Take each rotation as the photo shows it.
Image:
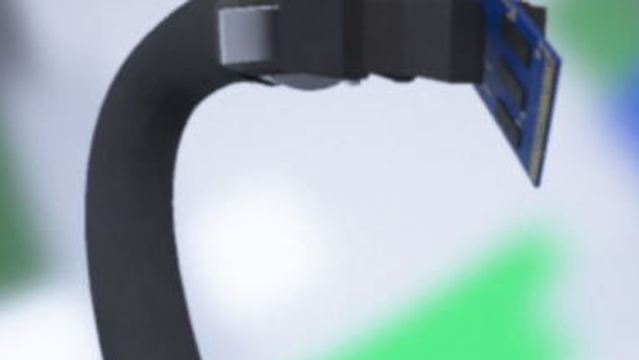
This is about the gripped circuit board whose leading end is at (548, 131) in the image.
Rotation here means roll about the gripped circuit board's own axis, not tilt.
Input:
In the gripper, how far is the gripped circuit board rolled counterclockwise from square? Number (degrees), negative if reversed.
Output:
19
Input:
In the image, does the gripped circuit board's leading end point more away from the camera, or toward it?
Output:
toward
